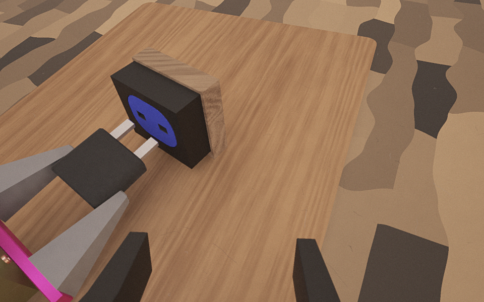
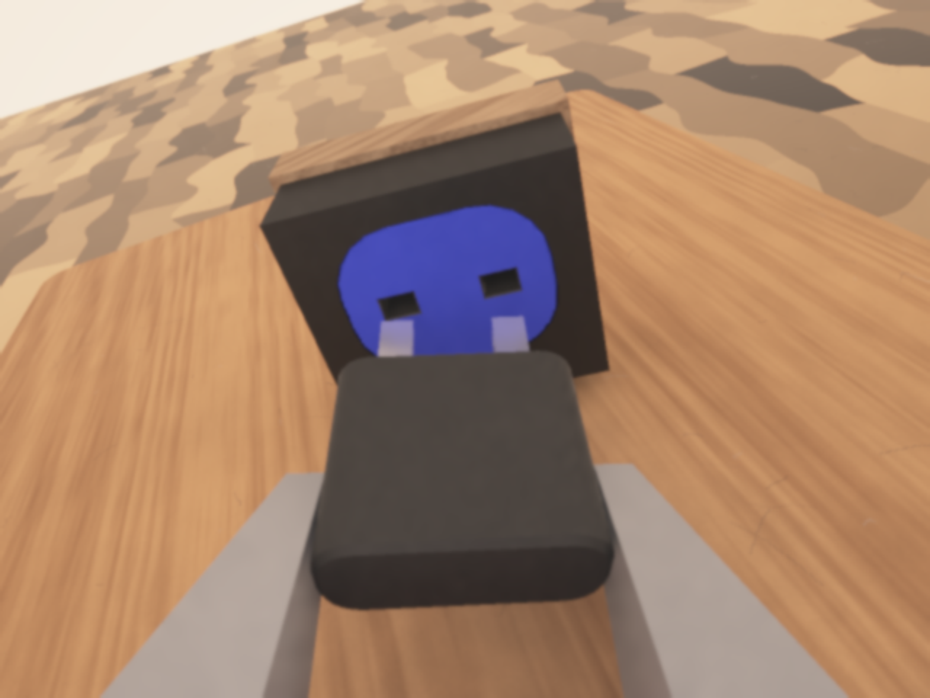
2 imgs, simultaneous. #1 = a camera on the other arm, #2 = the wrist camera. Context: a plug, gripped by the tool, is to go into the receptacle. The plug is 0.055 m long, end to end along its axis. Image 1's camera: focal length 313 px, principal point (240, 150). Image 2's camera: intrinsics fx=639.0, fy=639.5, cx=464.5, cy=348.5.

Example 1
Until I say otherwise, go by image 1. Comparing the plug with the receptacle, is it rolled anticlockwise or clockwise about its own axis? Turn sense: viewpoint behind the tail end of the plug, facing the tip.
Clockwise
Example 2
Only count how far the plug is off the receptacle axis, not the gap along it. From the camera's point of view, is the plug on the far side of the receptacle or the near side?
The far side
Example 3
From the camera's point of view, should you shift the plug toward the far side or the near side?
The near side
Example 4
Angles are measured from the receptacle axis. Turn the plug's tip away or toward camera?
away
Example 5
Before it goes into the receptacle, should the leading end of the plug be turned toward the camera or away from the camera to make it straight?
away
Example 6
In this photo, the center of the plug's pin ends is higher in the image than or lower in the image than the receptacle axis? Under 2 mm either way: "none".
none
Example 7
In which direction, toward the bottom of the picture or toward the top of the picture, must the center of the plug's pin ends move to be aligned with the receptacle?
Up
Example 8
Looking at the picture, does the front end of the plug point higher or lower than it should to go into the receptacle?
higher
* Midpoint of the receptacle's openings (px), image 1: (151, 122)
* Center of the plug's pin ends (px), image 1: (143, 131)
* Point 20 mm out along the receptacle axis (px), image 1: (128, 140)
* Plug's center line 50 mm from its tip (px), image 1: (82, 185)
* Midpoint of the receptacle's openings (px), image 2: (449, 295)
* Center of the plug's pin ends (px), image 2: (452, 325)
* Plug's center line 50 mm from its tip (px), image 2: (462, 545)
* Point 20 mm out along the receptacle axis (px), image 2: (450, 351)
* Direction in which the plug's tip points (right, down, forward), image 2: [-0.04, -0.66, 0.75]
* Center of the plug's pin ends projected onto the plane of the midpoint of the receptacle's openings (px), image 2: (452, 303)
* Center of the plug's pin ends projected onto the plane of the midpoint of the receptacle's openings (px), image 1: (152, 124)
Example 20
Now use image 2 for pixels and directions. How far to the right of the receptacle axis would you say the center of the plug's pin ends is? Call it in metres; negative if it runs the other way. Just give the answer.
0.001
